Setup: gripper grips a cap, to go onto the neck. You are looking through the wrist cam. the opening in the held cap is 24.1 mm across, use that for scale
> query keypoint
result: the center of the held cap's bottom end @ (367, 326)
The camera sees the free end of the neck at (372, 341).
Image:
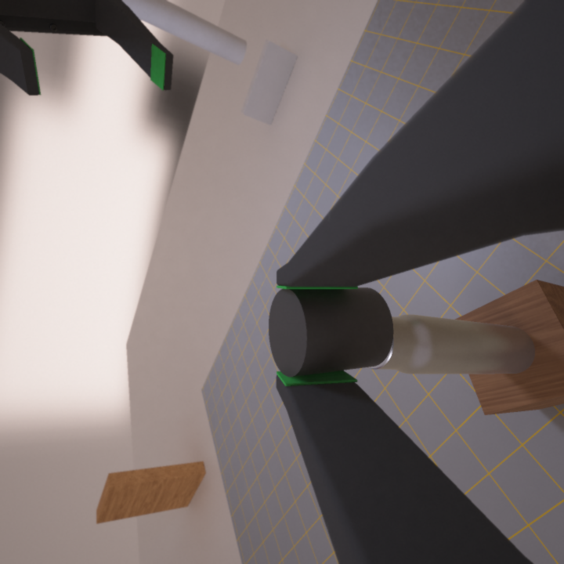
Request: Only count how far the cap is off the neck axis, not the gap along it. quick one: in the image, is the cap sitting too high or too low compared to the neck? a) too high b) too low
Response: a

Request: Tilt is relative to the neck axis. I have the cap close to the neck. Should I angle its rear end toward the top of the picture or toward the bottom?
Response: Top

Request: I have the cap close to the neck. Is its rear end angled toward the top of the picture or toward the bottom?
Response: Bottom

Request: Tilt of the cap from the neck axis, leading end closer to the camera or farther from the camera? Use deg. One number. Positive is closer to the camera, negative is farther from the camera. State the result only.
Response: 6

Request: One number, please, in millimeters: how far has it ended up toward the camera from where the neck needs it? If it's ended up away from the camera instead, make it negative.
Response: +14.8 mm

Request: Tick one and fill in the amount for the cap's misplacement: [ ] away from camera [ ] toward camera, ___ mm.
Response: Toward camera, 14.8 mm
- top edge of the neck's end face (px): (373, 315)
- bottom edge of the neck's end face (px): (371, 368)
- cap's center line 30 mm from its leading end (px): (291, 331)
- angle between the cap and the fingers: 76°
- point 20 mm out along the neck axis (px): (334, 339)

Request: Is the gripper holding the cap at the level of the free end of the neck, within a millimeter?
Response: no
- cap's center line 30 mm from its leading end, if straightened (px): (296, 320)
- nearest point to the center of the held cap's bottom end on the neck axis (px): (339, 339)
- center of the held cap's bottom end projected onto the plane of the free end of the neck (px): (400, 329)
